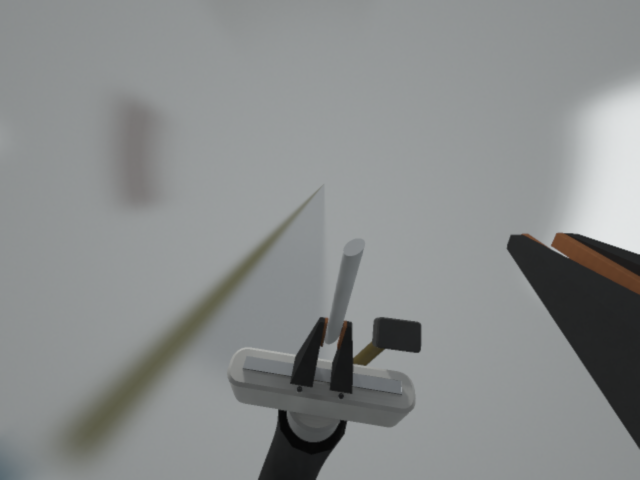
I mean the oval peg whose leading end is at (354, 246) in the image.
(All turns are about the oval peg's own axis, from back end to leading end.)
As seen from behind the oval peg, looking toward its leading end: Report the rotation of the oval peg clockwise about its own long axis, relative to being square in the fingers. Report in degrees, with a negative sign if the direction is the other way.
-31.7

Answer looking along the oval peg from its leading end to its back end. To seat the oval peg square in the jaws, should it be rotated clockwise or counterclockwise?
Counterclockwise
